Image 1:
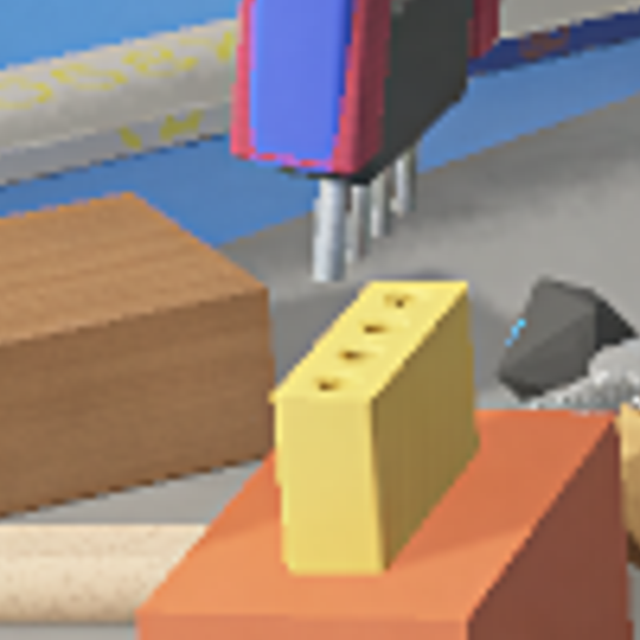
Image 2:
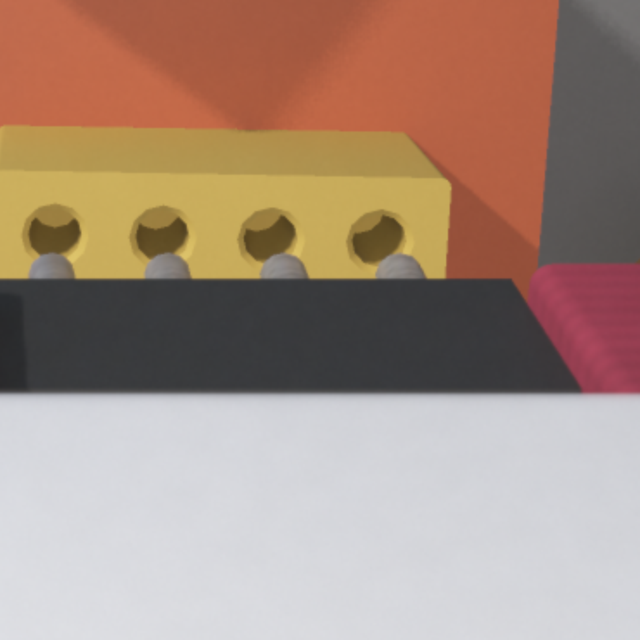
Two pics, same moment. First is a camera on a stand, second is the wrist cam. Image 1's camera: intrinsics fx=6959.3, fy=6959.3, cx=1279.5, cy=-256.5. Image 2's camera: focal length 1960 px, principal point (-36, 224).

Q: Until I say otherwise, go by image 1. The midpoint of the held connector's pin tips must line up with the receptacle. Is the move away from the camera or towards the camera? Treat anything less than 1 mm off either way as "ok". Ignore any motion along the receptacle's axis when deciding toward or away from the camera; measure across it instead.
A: ok

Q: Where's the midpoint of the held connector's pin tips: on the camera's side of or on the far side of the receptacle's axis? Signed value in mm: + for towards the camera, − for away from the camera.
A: 0.2

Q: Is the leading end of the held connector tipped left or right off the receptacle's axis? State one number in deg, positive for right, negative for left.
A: -9

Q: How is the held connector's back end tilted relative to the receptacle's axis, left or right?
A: right
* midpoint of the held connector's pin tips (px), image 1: (364, 242)
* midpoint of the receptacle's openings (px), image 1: (372, 338)
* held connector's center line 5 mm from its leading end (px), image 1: (368, 192)
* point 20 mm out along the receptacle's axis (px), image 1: (357, 141)
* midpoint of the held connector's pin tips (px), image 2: (225, 274)
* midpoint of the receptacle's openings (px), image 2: (216, 239)
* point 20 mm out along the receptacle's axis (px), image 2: (240, 315)
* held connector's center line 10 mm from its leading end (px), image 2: (244, 335)
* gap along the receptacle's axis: 9.9 mm
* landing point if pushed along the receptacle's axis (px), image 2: (214, 238)
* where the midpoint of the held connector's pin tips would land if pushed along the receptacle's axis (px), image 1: (371, 339)

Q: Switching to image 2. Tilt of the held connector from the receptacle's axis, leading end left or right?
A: left

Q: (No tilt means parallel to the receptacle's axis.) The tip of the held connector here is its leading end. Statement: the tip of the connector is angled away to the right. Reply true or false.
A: false
